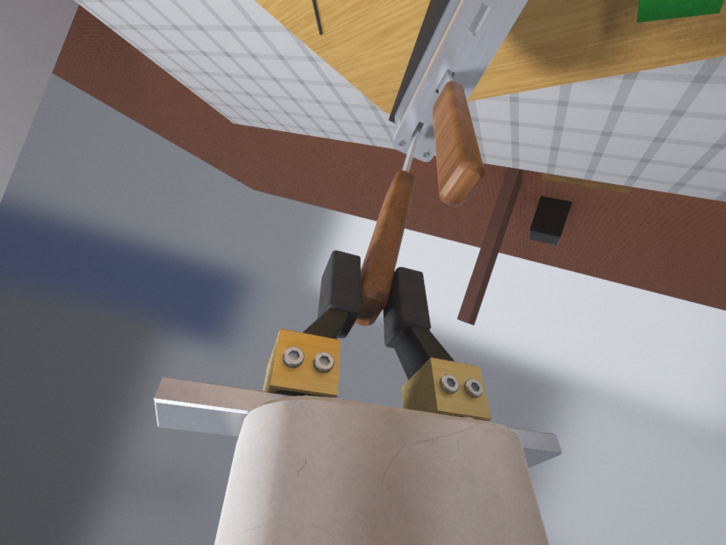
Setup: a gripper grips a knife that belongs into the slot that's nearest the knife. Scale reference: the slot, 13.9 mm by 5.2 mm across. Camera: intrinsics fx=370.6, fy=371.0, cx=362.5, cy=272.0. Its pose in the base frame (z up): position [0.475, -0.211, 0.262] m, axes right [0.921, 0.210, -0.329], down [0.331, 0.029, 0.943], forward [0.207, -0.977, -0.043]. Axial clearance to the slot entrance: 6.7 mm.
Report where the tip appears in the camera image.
[415, 136]
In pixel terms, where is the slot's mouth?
[417, 132]
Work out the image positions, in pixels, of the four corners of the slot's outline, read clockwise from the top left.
[419, 121], [426, 124], [416, 143], [409, 140]
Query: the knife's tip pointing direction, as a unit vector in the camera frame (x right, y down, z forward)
[0.22, -0.66, 0.72]
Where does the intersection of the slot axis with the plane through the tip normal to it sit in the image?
[417, 137]
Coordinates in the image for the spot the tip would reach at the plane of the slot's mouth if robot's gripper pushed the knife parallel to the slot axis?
[415, 132]
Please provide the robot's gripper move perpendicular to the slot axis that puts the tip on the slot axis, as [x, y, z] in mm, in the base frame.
[1.5, 0.3, -0.3]
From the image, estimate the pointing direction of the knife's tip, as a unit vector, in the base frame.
[0.13, -0.67, -0.73]
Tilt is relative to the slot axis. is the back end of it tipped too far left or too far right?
left
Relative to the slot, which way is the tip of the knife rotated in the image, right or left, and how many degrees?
Right, 6.6 degrees
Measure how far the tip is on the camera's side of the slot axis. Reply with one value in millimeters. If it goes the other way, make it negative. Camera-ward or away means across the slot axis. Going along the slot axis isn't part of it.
0.3
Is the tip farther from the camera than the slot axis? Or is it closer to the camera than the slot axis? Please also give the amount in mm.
0.3 mm closer
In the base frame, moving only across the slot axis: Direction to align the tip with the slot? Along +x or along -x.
+x
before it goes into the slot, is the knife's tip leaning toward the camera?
no
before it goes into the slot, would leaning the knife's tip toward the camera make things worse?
no
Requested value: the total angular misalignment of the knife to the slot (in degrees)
7.4
